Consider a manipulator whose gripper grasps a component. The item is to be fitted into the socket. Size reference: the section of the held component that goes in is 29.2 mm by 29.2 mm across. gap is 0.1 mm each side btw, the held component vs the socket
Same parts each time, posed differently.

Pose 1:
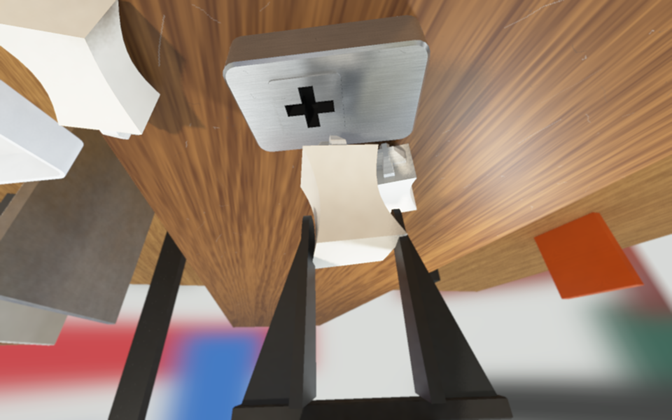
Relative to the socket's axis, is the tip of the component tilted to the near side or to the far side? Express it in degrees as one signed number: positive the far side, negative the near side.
-1
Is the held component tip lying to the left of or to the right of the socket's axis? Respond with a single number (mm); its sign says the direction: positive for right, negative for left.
12.8
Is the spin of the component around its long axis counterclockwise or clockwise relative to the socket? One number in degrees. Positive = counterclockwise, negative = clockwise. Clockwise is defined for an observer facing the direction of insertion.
-14
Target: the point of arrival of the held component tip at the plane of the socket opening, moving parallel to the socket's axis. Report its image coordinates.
(330, 124)
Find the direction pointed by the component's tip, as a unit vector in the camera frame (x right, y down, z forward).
[-0.17, -0.87, 0.46]

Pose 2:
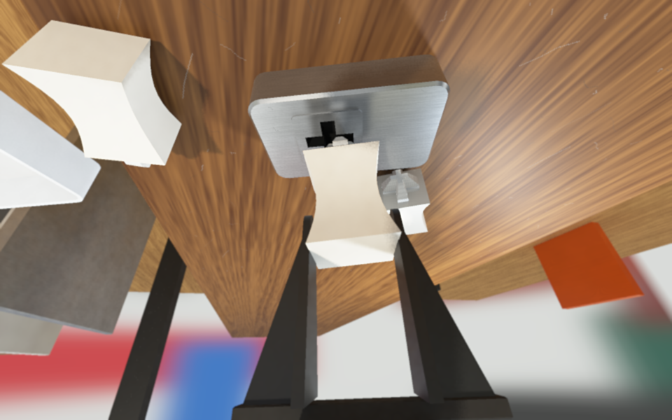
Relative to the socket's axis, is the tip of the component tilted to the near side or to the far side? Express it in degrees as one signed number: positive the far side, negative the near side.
-1
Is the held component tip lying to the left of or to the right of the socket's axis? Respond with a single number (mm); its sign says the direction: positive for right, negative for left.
6.1
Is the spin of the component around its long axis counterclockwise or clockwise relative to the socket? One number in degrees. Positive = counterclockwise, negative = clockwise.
0
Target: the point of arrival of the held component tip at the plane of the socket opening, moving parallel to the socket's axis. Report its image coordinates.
(339, 142)
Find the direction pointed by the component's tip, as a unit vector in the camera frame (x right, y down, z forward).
[-0.09, -0.86, 0.50]

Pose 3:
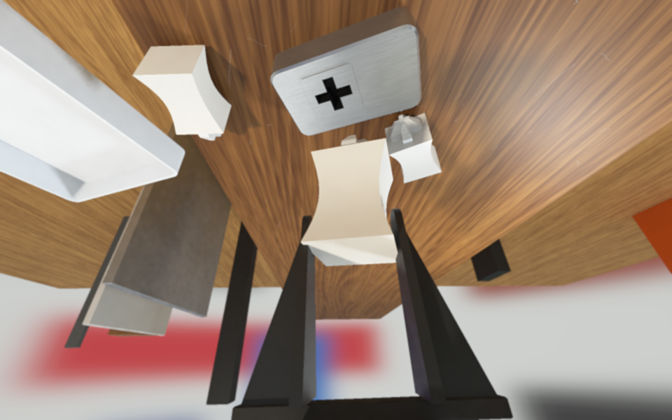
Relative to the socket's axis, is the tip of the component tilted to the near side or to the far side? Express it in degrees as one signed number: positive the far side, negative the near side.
-1
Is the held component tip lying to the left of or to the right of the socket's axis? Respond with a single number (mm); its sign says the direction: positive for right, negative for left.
13.4
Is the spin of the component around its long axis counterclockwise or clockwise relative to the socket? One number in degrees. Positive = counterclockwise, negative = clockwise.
-2
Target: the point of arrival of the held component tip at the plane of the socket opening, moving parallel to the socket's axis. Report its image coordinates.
(350, 77)
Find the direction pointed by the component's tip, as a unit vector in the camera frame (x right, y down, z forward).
[0.04, -0.87, 0.49]

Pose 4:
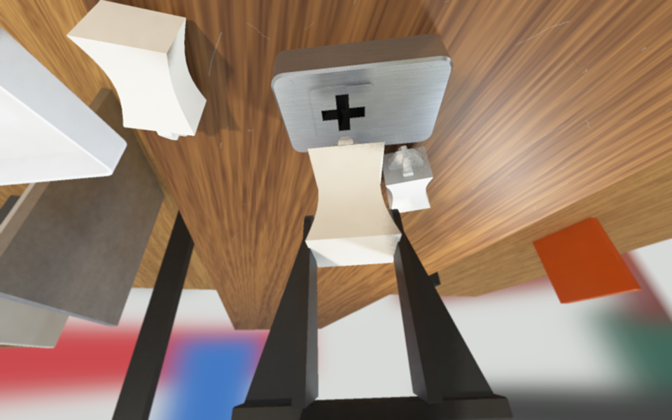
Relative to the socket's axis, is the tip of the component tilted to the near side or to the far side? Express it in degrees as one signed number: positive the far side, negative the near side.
0
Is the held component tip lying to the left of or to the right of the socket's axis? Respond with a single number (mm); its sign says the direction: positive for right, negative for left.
0.0
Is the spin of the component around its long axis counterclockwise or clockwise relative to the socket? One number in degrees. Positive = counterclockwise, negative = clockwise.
0
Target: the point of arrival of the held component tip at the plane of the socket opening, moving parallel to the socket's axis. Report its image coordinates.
(343, 113)
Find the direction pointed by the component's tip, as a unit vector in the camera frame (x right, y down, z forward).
[-0.04, -0.86, 0.50]
